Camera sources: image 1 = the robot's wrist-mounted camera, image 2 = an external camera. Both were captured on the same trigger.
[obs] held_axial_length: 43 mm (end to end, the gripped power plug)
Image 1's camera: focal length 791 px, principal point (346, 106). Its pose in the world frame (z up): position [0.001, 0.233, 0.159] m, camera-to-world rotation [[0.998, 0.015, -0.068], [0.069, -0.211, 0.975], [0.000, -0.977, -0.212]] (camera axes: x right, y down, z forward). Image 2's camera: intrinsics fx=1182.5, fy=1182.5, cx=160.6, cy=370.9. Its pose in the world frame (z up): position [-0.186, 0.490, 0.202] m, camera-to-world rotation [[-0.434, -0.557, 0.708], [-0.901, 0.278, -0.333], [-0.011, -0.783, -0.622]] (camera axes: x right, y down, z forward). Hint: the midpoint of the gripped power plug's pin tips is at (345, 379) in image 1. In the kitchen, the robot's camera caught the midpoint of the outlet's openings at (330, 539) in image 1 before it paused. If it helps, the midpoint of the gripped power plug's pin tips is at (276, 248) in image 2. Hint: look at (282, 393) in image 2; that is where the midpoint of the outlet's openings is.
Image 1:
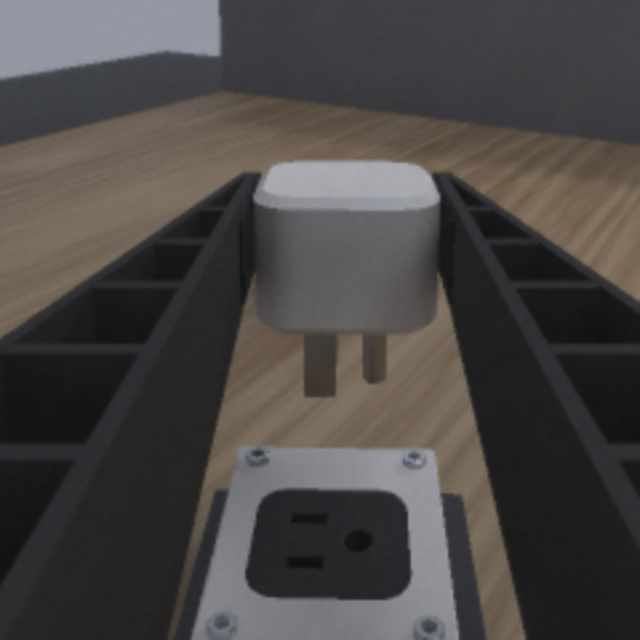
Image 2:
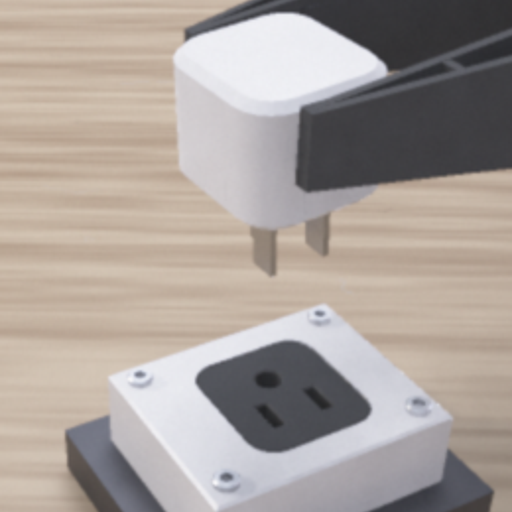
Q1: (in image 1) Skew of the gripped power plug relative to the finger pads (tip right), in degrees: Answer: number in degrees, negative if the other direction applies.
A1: 0
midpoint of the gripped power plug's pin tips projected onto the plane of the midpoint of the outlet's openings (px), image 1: (346, 534)
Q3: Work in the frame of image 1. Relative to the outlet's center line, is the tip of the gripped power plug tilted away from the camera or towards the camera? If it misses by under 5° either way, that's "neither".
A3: neither
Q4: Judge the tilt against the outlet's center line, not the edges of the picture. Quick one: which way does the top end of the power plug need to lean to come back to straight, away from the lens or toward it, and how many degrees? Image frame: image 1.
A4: Toward the lens, 3°
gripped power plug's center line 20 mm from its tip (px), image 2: (277, 163)
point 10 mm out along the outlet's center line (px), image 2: (284, 358)
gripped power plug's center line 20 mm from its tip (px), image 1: (346, 287)
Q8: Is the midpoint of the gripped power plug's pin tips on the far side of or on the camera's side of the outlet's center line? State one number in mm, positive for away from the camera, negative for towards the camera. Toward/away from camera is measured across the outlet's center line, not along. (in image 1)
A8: 1.3
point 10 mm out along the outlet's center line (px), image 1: (330, 498)
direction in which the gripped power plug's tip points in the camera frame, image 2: [0.06, 0.77, 0.64]
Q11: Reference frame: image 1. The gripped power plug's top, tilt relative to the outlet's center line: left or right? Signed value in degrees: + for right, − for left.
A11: 0
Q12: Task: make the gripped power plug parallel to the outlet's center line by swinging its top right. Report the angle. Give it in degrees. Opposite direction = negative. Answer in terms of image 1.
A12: 0
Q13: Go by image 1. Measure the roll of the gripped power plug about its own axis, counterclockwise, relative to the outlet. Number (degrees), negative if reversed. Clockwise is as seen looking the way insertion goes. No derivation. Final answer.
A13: 2
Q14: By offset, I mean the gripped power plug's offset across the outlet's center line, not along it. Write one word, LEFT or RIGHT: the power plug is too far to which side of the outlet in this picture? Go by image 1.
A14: RIGHT
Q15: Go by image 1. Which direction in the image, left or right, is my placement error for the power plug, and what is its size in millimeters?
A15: Right, 3.4 mm
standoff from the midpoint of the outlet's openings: 36.9 mm
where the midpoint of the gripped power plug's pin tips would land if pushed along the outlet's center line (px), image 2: (268, 386)
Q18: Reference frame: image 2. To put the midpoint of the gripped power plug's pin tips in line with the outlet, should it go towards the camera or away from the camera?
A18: towards
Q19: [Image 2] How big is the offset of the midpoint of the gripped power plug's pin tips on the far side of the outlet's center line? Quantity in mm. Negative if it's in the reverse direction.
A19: 1.9
